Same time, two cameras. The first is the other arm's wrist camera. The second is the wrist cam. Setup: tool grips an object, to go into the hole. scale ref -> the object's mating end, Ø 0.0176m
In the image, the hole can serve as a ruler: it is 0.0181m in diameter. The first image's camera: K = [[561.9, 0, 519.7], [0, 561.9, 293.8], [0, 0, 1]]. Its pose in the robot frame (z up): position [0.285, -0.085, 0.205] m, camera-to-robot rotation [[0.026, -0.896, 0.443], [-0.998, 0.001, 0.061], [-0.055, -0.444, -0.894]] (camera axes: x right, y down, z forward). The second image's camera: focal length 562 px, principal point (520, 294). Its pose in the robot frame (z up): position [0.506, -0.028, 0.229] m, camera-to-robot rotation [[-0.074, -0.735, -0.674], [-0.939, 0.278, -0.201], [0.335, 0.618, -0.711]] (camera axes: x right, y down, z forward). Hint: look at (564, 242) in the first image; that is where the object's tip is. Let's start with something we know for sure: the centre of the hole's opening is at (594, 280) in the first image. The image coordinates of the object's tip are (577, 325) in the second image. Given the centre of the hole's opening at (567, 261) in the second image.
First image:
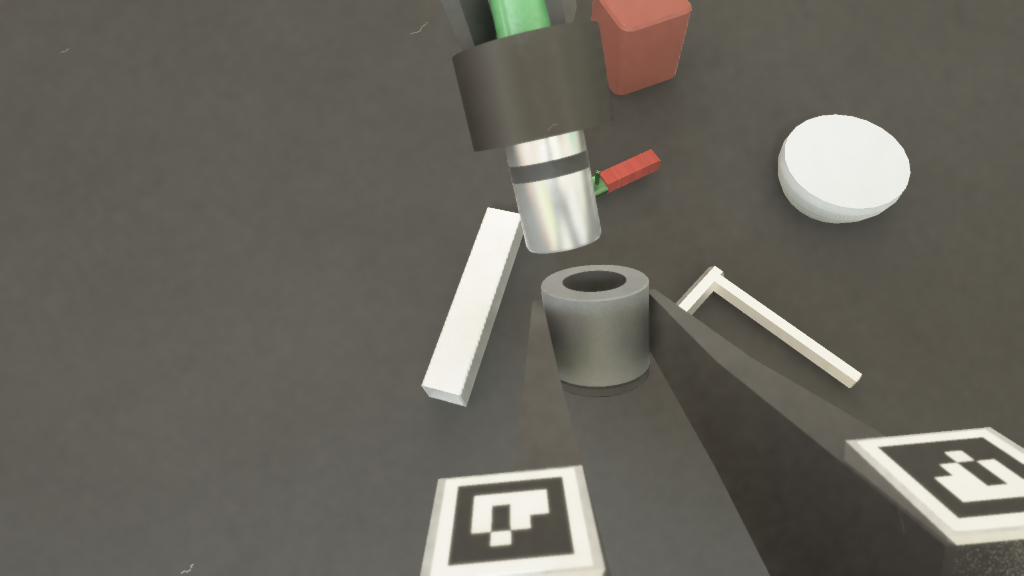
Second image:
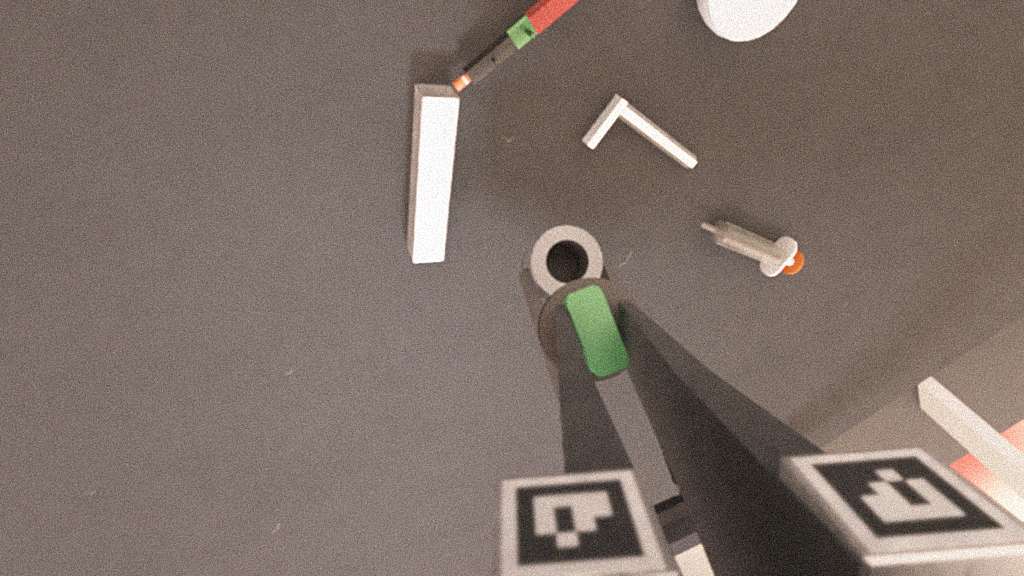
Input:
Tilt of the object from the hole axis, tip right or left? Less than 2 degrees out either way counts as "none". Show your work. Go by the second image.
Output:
Tip at (577, 325)
50 mm back along its center line: (594, 330)
If it were straight, that would be at (617, 329)
The difference has a component of 22.2 px left
At about 3.39 px/mm, that's 22.2 / 3.39 = 6.5 mm
Its tail end leans asin(6.5 / 50) = 7° that way, so its tip points right
Final answer: right
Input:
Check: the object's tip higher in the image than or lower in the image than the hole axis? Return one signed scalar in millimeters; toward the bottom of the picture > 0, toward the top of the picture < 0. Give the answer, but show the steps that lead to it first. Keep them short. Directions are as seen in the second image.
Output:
Tip at (577, 325), hole at (567, 261)
Gap along the axis ≈ 18.6 mm
Pushed straight in, it lands at (566, 324)
Its miss has a component of 63.0 px toward the bottom of the picture
Scale that way ≈ 2.44 px/mm
Offset = 63.0 / 2.44 = 25.8 mm
Final answer: 25.8
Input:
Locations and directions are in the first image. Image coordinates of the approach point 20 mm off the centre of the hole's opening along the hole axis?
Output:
(590, 211)
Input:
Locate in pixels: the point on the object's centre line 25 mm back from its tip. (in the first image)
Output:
(542, 132)
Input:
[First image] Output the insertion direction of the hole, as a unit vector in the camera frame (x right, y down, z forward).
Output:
[0.09, 0.93, 0.34]
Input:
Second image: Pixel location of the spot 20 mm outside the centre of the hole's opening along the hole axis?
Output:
(578, 256)
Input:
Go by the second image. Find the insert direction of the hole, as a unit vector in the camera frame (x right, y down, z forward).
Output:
[-0.13, 0.03, 0.99]
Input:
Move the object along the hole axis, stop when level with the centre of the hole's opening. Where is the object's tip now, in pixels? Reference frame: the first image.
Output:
(569, 315)
